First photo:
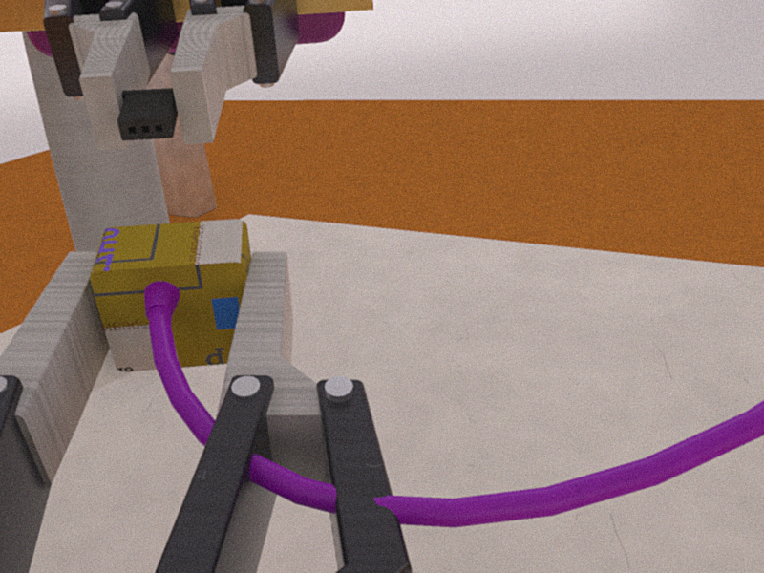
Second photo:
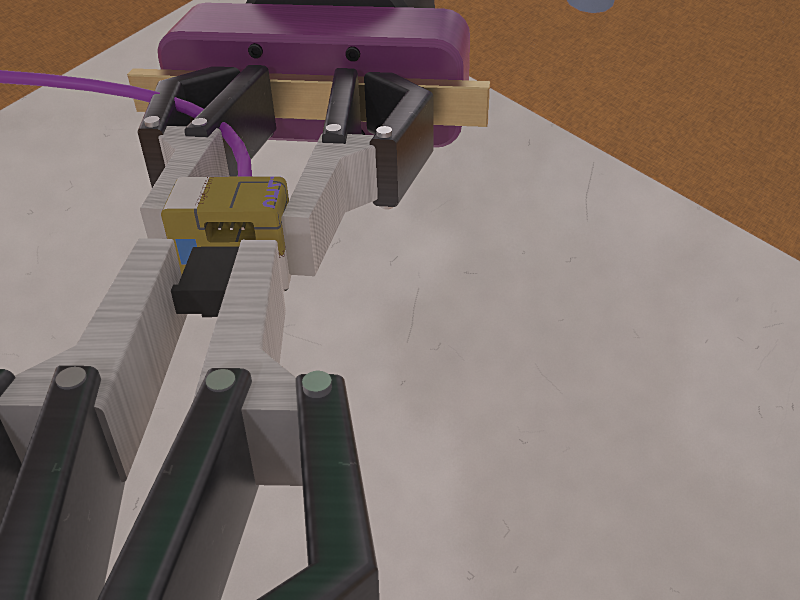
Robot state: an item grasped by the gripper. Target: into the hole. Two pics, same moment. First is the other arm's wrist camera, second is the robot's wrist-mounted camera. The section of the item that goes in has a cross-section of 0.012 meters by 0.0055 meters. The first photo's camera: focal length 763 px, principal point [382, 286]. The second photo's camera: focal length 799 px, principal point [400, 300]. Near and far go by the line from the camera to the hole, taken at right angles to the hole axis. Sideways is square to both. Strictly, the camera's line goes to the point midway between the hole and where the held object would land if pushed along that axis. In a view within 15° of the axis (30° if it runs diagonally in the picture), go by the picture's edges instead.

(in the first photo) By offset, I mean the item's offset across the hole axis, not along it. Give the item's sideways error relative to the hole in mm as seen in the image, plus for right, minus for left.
-11 mm
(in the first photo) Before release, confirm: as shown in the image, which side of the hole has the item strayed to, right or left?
Left
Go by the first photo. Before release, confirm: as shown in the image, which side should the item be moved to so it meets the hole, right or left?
Right
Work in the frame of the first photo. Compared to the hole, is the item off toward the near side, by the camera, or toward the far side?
Toward the near side, 11 mm.
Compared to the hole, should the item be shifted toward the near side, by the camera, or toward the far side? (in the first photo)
Toward the far side, 11 mm.
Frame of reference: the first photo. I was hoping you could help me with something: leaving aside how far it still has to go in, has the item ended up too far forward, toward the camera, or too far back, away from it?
forward
